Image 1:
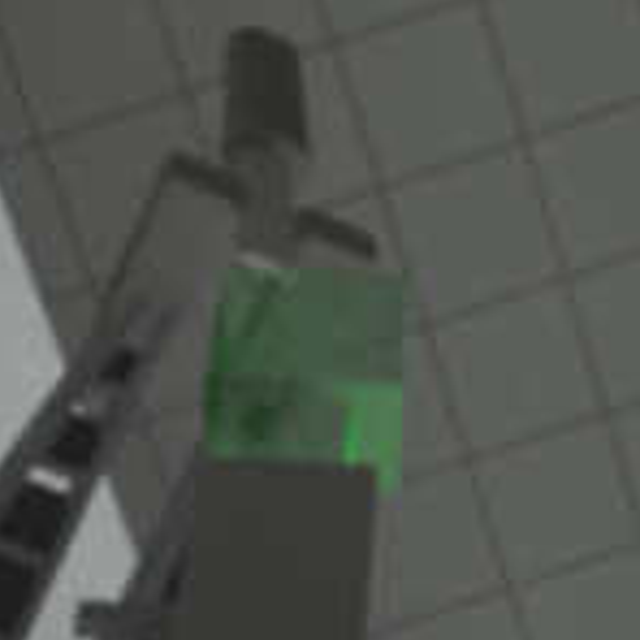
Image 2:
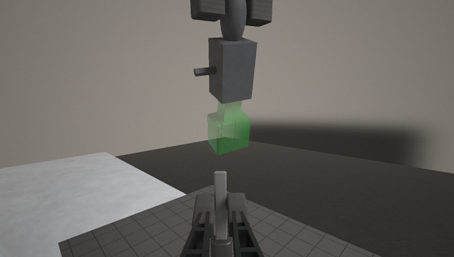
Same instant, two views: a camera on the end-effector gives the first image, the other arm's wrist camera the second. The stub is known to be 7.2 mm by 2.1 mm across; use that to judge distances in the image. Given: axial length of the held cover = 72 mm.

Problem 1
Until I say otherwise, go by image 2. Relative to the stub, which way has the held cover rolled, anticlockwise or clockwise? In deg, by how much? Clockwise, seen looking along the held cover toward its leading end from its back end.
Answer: 24.1 degrees anticlockwise

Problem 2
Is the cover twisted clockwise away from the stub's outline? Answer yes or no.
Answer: No

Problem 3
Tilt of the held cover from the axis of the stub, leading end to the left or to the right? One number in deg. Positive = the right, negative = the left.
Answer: -1.8

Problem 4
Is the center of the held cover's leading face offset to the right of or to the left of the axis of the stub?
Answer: Right

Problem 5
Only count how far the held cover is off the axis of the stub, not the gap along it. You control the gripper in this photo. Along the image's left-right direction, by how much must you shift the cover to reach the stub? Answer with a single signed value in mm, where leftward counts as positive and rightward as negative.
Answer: +4.5 mm

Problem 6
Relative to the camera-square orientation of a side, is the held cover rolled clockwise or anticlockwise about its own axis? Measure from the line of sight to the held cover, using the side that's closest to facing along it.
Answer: Anticlockwise

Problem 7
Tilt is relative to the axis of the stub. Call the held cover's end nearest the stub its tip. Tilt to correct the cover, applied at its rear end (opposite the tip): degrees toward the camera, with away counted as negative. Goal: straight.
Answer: -18.4°

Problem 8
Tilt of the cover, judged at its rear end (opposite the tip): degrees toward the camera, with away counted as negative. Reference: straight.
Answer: 18.4°
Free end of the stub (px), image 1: (270, 266)
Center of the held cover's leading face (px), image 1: (315, 321)
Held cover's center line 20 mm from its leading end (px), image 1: (300, 450)
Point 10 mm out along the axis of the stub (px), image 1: (271, 296)
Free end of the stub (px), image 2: (220, 171)
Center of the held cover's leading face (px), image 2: (227, 144)
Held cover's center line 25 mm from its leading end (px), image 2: (229, 103)
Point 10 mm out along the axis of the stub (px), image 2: (219, 155)
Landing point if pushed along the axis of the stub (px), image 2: (227, 170)
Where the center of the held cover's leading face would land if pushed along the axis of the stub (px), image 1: (310, 272)
